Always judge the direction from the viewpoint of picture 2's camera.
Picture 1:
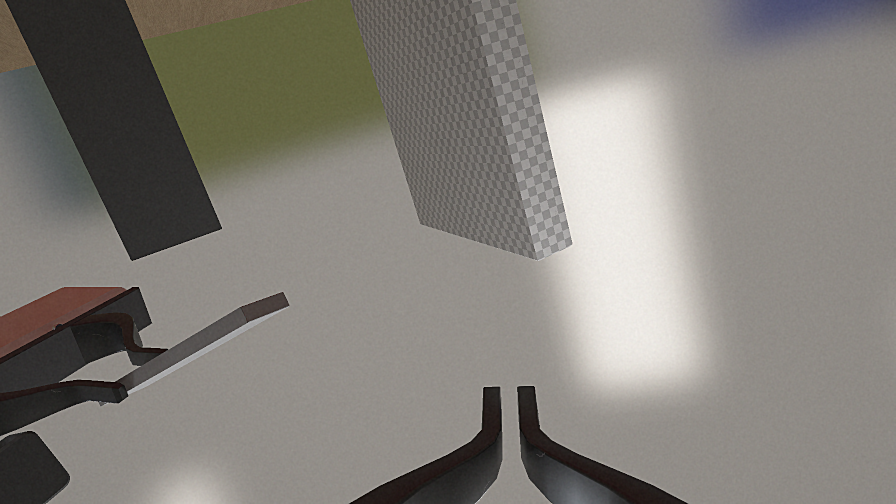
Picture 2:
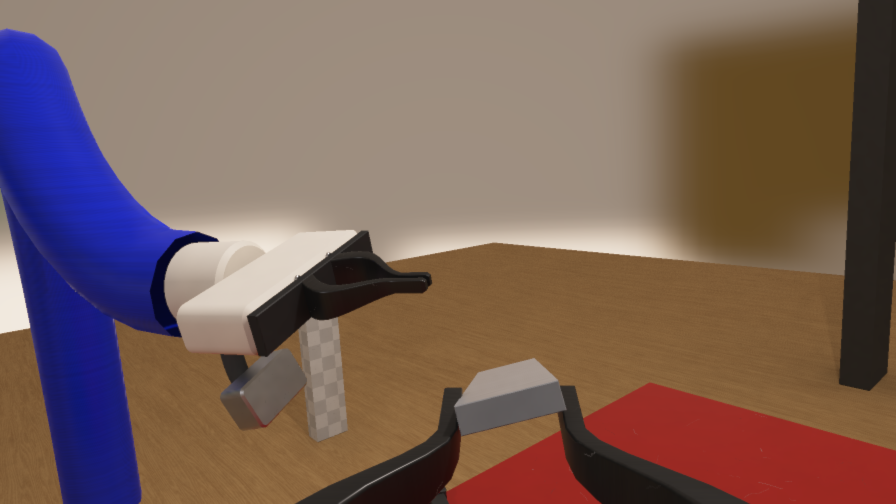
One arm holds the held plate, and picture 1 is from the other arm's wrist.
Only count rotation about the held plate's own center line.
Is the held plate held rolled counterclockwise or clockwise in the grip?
counterclockwise
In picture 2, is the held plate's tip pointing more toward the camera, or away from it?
away
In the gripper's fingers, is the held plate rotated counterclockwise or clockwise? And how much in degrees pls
counterclockwise, 13 degrees
